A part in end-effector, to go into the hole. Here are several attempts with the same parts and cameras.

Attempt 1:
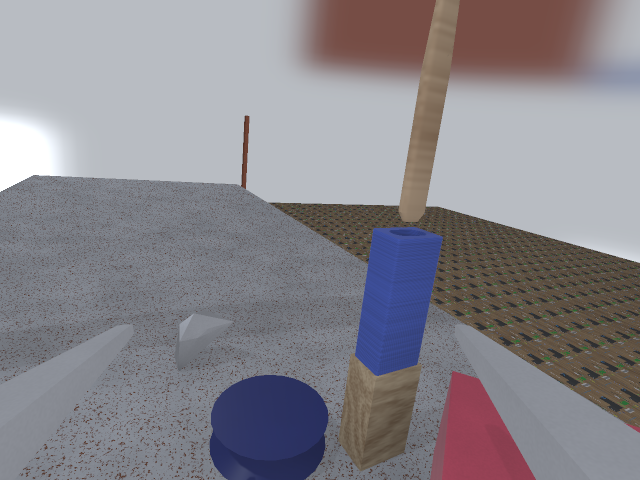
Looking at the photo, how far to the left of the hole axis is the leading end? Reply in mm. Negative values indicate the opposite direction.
0.0
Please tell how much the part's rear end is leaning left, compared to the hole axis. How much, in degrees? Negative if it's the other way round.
0.0
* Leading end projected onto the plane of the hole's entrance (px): (407,232)

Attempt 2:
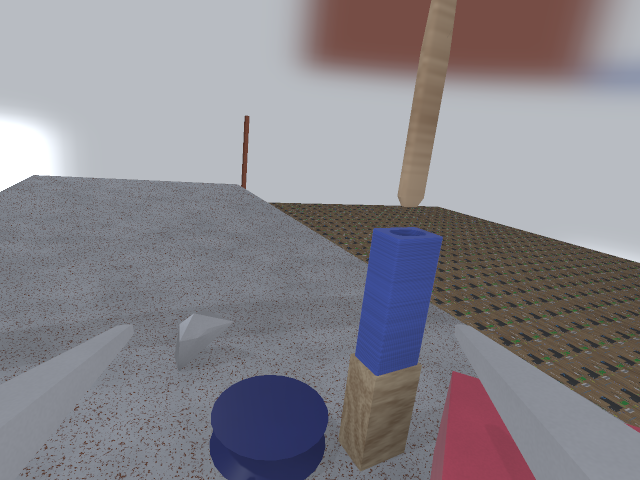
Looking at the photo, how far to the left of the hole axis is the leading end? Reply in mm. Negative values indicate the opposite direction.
1.4
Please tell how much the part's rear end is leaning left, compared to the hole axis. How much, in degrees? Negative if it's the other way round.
0.0
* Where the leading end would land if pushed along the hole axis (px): (404,232)

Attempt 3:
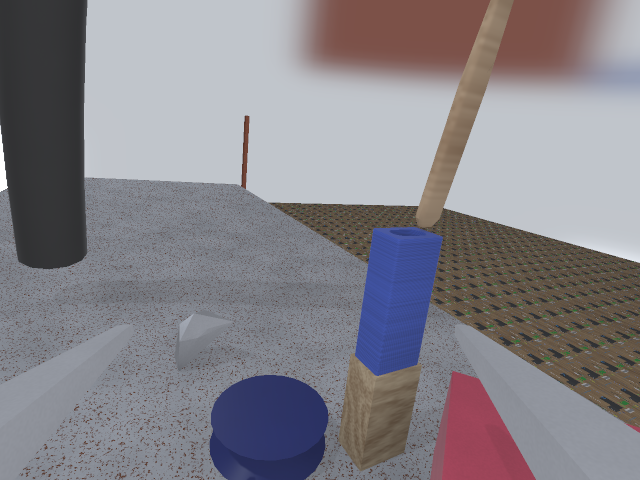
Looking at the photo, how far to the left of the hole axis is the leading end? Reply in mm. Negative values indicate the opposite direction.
-6.5
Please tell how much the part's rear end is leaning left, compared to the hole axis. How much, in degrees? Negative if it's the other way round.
-7.7
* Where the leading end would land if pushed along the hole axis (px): (423,230)

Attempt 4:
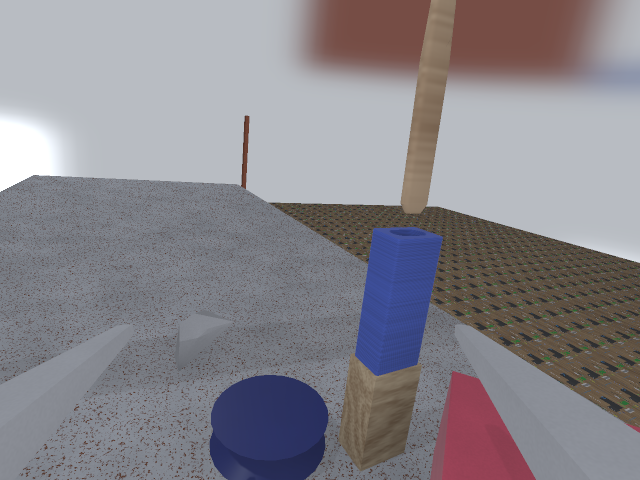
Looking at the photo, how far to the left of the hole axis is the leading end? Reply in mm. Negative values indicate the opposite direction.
-0.5
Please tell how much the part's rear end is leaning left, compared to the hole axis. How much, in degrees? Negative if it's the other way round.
1.4
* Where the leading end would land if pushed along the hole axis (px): (409,231)

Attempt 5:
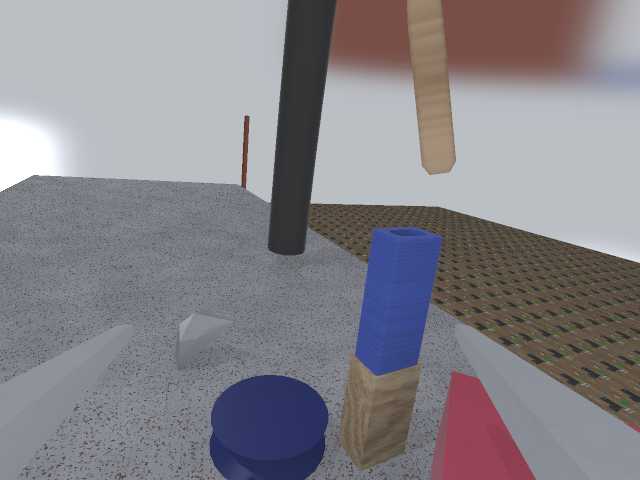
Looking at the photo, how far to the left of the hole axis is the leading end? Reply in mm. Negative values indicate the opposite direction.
-8.3
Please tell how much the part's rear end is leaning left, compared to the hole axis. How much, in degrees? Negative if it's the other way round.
15.4
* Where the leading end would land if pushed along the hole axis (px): (427,237)

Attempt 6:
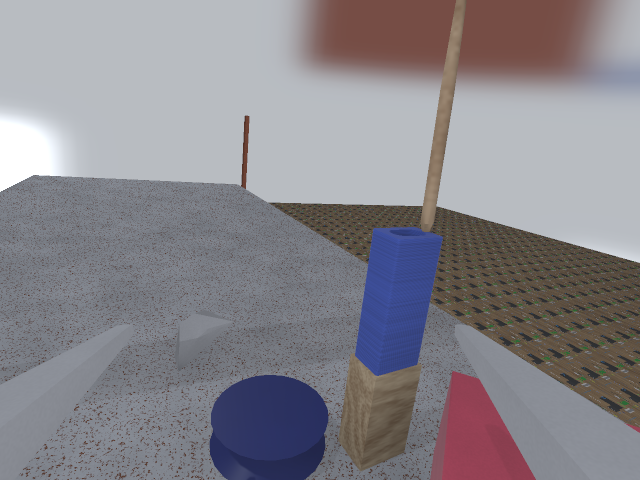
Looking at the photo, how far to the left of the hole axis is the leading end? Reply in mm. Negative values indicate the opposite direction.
-7.4
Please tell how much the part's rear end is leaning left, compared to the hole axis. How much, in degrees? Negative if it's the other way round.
1.6
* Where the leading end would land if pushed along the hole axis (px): (425,231)

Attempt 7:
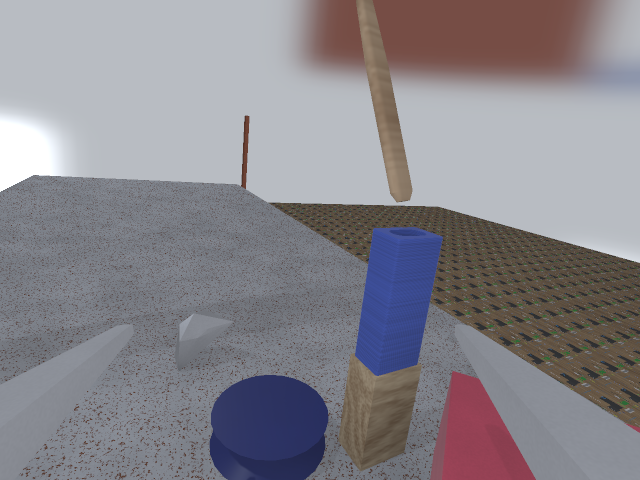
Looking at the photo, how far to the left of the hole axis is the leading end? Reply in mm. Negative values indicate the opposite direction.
4.1
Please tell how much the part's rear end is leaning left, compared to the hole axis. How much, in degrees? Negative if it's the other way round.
20.1
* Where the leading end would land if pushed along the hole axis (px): (398,229)

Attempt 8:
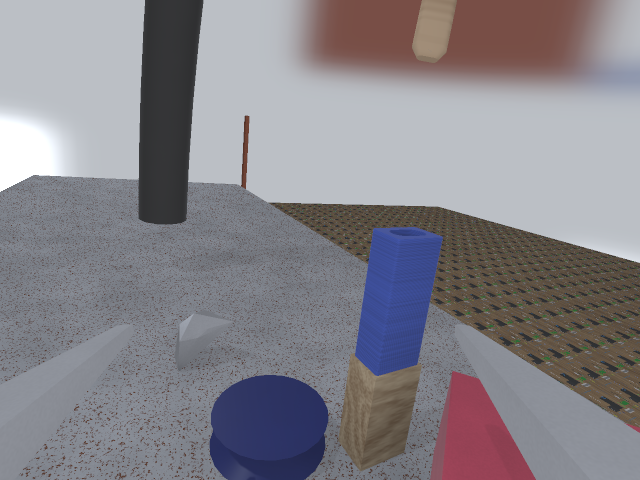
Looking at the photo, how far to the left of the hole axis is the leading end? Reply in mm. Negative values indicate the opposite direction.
4.0
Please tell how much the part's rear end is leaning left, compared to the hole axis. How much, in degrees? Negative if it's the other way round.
-2.1
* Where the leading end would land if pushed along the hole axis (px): (398,233)
